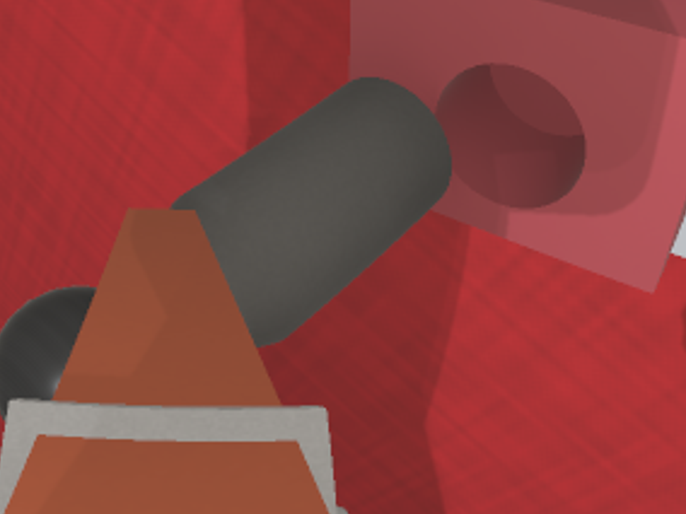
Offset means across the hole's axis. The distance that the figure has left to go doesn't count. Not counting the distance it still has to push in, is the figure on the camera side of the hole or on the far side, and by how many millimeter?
On the far side, 14.1 mm.
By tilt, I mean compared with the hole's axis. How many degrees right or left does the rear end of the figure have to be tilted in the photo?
5° right.
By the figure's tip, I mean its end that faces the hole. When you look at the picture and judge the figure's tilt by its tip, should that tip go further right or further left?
The tip should go further left.
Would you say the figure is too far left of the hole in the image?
Yes
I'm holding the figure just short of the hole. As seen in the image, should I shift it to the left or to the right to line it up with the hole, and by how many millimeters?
To the right, 12.2 mm
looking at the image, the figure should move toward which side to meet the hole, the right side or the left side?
the right side
